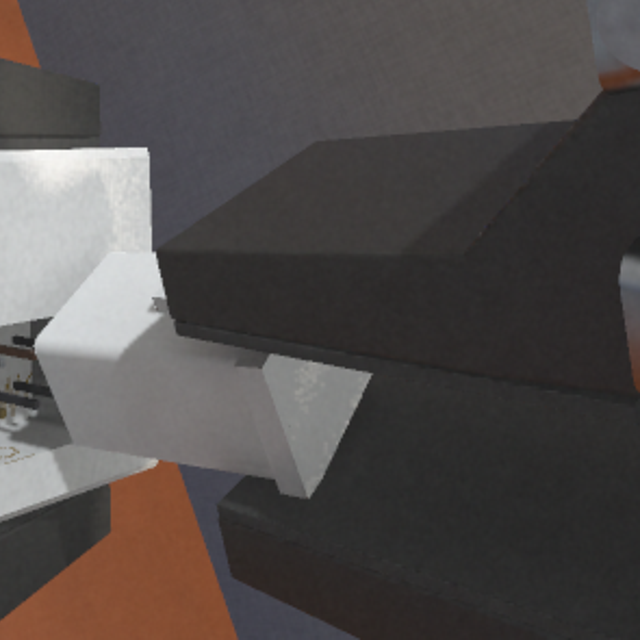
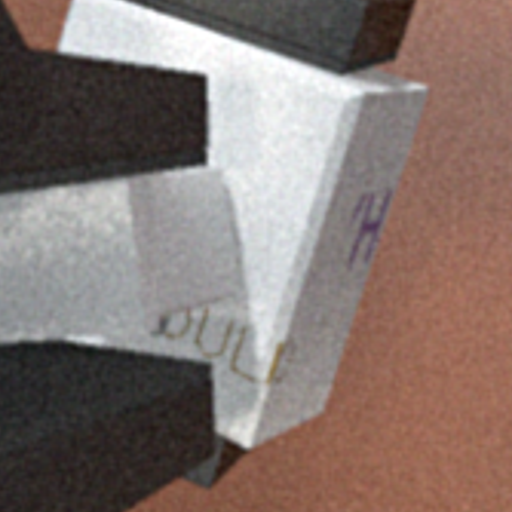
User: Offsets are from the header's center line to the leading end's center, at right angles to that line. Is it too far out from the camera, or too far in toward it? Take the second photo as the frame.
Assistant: Too far in toward the camera, 5.2 mm.
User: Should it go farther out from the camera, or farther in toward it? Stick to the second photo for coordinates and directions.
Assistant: Farther out from the camera, 5.2 mm.
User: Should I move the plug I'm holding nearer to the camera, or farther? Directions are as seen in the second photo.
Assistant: I should move it farther.
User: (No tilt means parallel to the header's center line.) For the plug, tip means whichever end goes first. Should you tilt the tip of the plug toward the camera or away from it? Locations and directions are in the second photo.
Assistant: toward
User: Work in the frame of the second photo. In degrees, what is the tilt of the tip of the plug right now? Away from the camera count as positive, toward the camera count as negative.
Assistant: +5°
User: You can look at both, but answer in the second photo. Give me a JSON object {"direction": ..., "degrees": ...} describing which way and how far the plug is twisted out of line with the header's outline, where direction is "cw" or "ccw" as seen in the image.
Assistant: {"direction": "ccw", "degrees": 28}
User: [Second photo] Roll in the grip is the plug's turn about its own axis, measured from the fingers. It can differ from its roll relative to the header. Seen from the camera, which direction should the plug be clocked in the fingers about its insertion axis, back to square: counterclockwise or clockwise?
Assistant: clockwise
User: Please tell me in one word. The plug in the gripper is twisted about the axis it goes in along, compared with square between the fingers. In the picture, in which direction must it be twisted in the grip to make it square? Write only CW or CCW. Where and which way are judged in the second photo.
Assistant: CW
